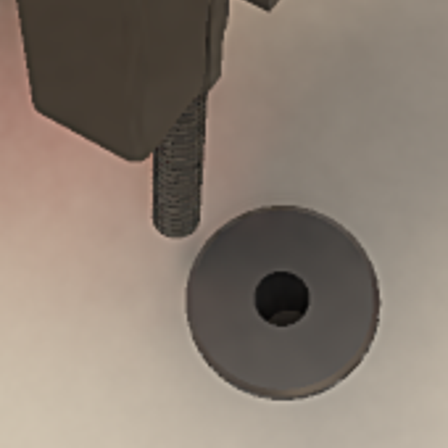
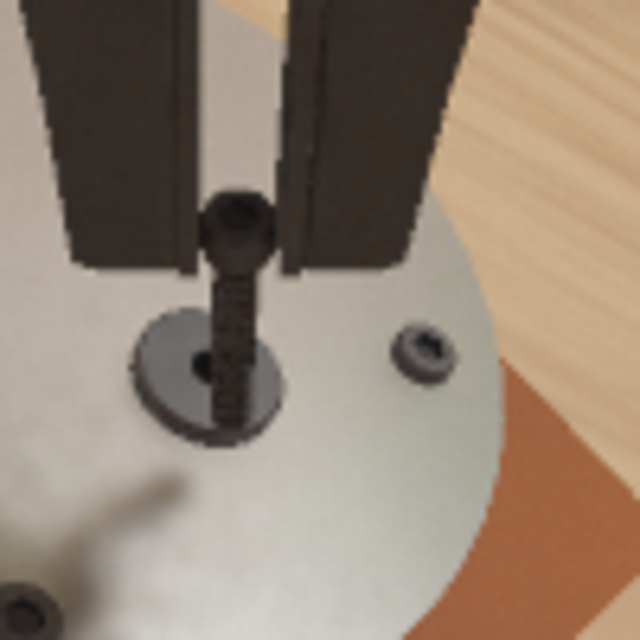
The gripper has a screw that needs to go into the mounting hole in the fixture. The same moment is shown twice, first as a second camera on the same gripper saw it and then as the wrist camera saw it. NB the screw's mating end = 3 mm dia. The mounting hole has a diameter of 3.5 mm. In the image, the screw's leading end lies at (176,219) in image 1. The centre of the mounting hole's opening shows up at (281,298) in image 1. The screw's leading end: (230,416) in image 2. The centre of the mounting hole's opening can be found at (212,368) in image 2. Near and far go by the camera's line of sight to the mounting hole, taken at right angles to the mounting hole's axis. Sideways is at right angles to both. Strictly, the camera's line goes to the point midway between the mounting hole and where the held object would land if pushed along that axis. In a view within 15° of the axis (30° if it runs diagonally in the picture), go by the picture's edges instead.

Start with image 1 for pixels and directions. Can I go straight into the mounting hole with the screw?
Not yet. Tilt the screw's top 6° left and 18° down in the image, pivoting on its tip. Move the screw 0.006 m right and 0.004 m down in the image. Then guide it straight in.
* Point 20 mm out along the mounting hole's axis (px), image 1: (267,228)
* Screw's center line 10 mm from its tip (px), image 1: (179,126)
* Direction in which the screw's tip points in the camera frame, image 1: [0.00, 0.56, 0.83]
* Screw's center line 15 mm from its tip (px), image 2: (235,293)
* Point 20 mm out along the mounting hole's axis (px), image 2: (312,195)
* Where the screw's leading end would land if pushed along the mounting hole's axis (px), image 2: (210,449)
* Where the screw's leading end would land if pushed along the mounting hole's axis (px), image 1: (182,234)
